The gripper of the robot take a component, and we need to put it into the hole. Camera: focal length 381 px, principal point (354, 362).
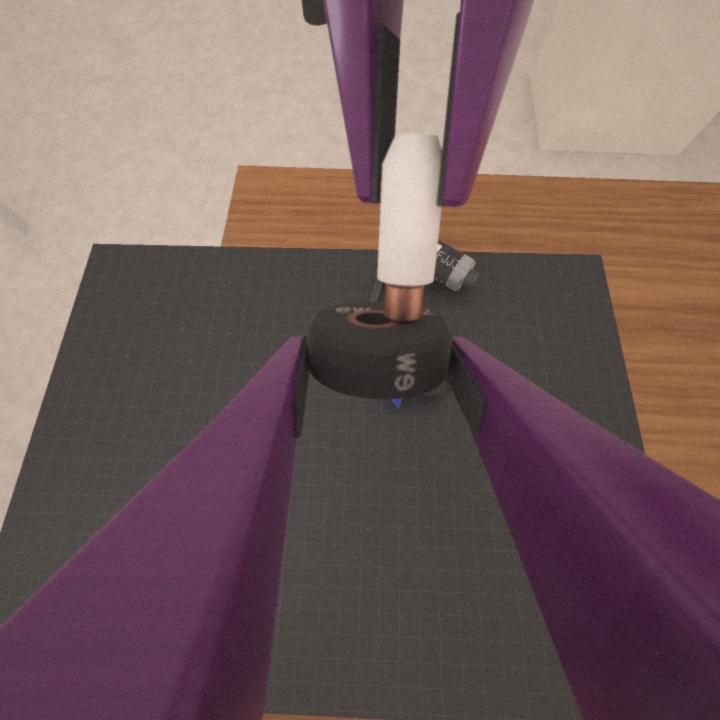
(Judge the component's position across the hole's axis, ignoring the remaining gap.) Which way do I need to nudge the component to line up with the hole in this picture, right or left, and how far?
Left, 9 mm

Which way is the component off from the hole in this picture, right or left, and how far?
Right, 9 mm
